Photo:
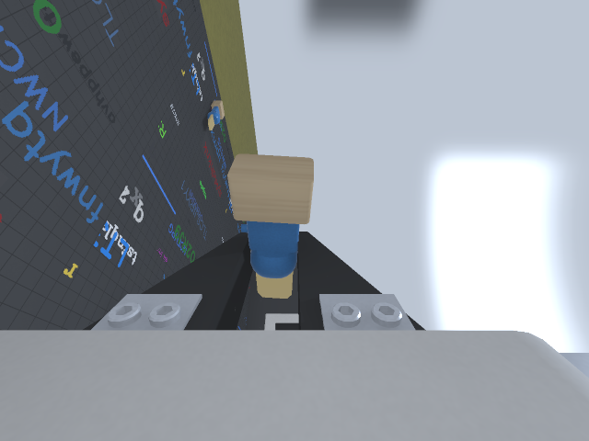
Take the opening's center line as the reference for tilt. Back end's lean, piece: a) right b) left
a
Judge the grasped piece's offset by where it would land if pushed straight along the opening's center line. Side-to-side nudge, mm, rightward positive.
7.6 mm
